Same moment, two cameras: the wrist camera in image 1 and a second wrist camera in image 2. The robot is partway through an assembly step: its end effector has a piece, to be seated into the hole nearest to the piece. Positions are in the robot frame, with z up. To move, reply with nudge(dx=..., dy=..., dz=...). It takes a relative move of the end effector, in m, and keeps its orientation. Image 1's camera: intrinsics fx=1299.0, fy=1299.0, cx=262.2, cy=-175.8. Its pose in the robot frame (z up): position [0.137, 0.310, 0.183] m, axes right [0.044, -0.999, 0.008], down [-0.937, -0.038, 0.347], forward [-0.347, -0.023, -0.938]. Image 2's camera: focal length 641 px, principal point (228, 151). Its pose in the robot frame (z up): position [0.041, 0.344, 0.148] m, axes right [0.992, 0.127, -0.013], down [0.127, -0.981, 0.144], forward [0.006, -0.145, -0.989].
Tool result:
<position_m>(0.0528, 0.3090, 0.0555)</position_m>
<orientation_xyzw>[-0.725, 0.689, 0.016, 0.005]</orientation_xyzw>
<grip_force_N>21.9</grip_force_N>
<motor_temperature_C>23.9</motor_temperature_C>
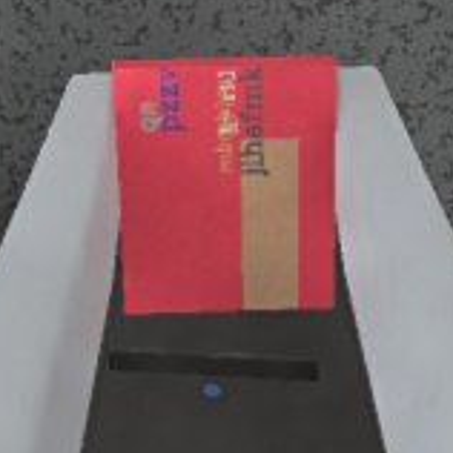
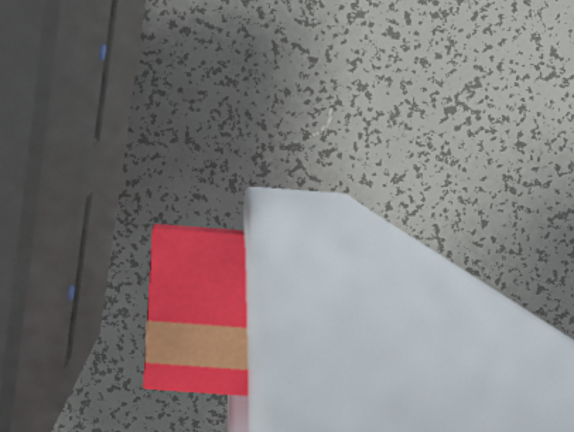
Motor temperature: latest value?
23.9 C
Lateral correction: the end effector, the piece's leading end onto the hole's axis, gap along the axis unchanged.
nudge(dx=0.0000, dy=0.0014, dz=-0.0024)
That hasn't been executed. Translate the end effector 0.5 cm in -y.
nudge(dx=0.0000, dy=-0.0050, dz=0.0000)
